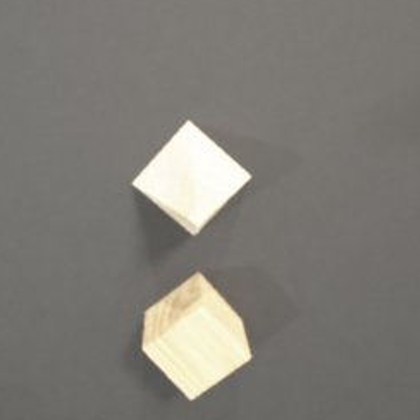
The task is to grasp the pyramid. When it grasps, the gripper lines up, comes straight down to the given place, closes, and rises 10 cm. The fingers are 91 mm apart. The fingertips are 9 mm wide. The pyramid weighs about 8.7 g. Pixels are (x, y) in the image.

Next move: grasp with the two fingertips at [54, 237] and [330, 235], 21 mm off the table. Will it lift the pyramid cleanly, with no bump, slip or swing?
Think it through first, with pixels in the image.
Way in: clear.
The fingers overlap it by 6 mm from their tips.
They meet a corner or a slope.
That's too steep for friction to hold.
Answer: No.
